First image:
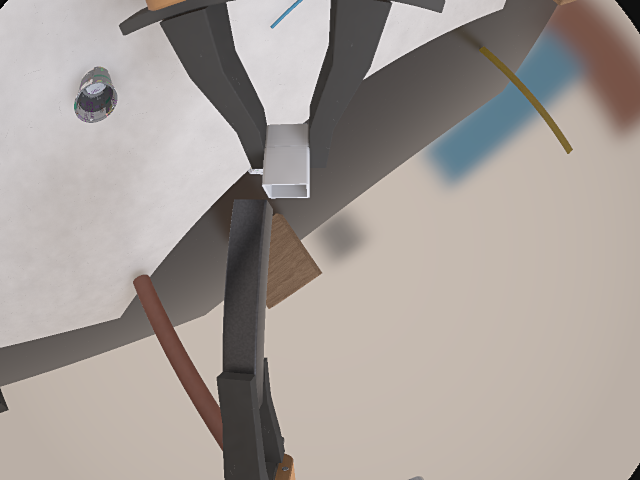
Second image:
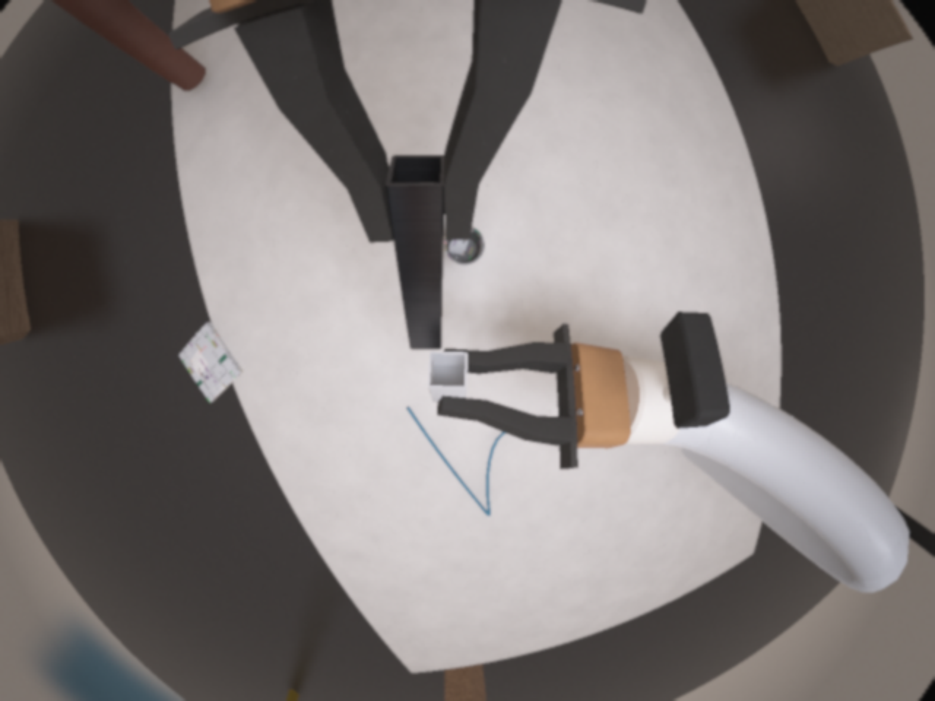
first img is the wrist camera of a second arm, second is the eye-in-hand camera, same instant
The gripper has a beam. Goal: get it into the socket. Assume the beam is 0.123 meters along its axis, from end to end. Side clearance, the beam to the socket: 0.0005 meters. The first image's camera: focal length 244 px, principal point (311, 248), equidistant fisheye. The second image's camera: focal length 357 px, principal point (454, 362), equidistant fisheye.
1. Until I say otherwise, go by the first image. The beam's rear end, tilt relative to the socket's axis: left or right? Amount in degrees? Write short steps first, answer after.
Tip at (254, 204)
50 mm back along its center line: (246, 289)
If it were straight, that would be at (252, 289)
The difference has a component of 5.5 px left
At about 1.71 px/mm, that's 5.5 / 1.71 = 3.2 mm
Its rear end leans asin(3.2 / 50) = 4° that way, so its tip points right
Final answer: left, 4°
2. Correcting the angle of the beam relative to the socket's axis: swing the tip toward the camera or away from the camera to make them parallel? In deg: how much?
toward, 3°
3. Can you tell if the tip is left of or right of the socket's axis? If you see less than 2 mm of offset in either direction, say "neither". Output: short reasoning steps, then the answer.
Tip at (254, 204), socket at (287, 191)
Gap along the axis ≈ 3.0 mm
Pushed straight in, it lands at (254, 200)
Its miss has a component of 32.4 px left
Scale that way ≈ 1.75 px/mm
Offset = 32.4 / 1.75 = 18.5 mm
Final answer: left
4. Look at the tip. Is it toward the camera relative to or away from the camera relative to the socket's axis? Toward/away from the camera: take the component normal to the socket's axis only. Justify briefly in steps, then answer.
The first image: tip at (254, 204), socket at (287, 191)
The second image: tip at (426, 335), socket at (447, 369)
Let g be the gap along the axis, d the offset away from the first image's camera, and s the offset to the right in the first image
s ≈ -18.5 mm
In the first image it looks 8.2 mm out along the axis: 0.95 g + 0.32 d + 0.02 s = 8.2
In the second image it looks -11.2 mm across the axis (right is positive): -0.95 d - 0.32 s = -11.2
Solving: g = 3.0 mm, d = 18.0 mm
Final answer: away
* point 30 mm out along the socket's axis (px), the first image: (286, 247)
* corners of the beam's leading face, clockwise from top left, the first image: (233, 199), (266, 199), (273, 210), (243, 209)
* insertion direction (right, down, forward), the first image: [0.00, -1.00, 0.09]
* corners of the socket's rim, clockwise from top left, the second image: (431, 353), (465, 354), (464, 386), (429, 385)
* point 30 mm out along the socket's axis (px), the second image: (445, 350)
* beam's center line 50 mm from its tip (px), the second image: (423, 288)
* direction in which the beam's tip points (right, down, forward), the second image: [-0.04, 0.41, 0.91]
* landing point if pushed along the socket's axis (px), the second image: (426, 337)
